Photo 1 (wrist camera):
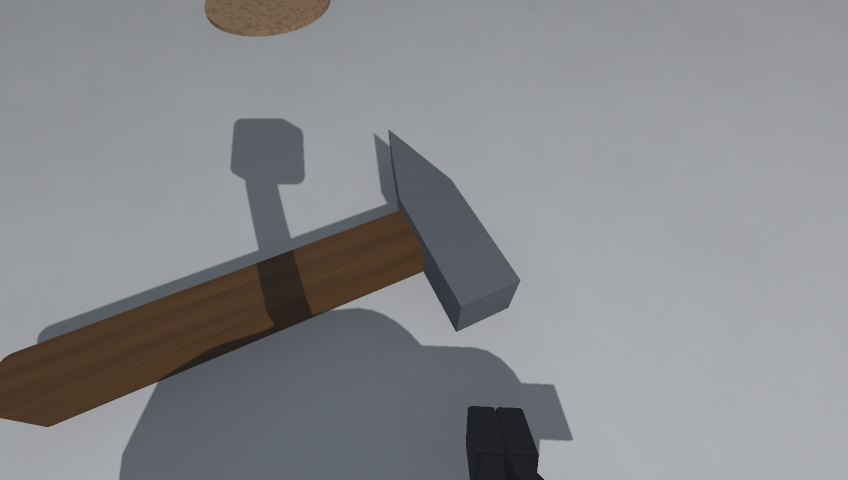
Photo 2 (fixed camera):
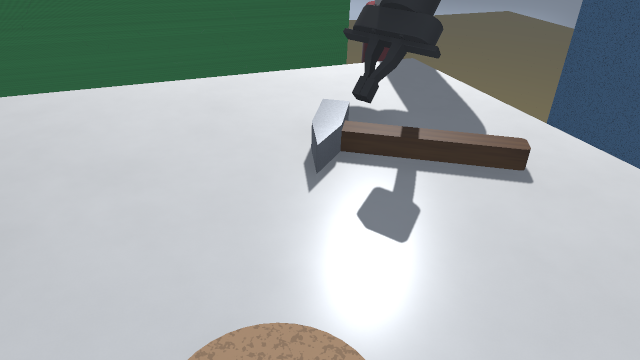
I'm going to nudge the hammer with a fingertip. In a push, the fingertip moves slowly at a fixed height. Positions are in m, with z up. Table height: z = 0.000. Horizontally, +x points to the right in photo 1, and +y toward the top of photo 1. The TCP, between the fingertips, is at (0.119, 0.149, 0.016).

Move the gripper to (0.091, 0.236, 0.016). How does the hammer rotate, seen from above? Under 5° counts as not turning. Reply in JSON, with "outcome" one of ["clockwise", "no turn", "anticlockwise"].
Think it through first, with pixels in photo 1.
The push goes from (493, 426) to (416, 221).
In photo 1, it goes mostly up.
The center of mass is at (424, 239).
The push's line passes through the center of mass.
Pushing up, through the center of mass, slides it with almost no turn.
Answer: {"outcome": "no turn"}
